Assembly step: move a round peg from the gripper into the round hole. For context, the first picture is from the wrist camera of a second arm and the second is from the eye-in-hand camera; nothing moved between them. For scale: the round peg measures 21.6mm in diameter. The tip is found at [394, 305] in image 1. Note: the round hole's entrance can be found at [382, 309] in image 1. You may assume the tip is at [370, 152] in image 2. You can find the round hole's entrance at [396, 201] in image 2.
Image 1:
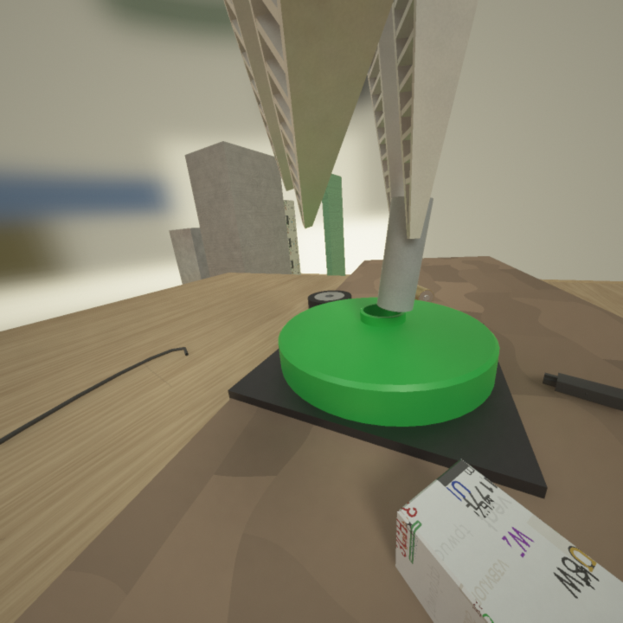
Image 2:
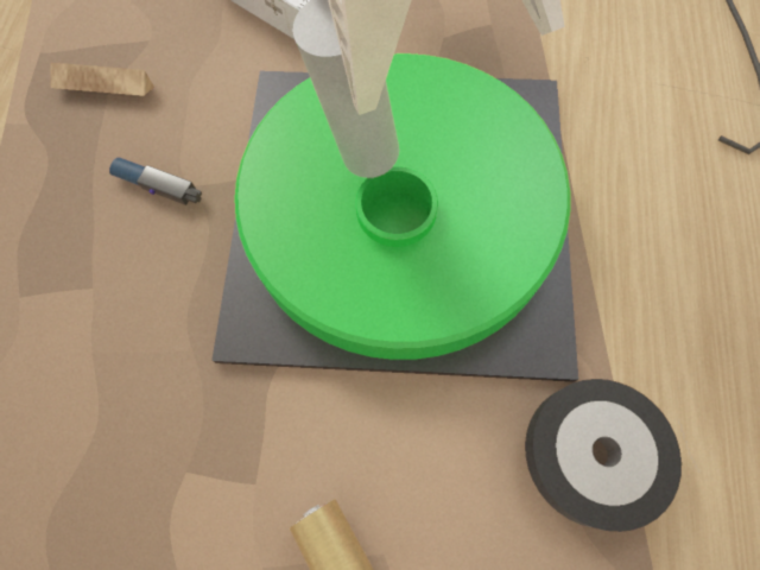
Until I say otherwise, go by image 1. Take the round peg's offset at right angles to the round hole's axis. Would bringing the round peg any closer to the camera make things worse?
Yes

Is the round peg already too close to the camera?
Yes

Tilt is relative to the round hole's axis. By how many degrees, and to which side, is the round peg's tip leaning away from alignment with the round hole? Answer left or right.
7 degrees, left

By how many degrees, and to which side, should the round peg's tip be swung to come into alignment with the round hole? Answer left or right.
7 degrees, right

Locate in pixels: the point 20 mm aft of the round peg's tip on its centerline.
[399, 274]

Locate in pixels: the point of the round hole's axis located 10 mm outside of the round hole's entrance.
[382, 296]

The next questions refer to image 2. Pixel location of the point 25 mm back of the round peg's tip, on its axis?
[358, 110]

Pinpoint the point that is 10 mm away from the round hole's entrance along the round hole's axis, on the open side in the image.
[397, 187]

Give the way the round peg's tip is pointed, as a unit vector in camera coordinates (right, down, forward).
[0.15, 0.32, 0.94]

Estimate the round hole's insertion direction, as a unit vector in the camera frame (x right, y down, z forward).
[0.02, 0.35, 0.94]

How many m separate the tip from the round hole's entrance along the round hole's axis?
0.0090 m

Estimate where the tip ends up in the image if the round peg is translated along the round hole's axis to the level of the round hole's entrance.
[371, 165]

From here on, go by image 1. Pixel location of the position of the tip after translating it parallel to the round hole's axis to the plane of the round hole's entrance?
[394, 319]
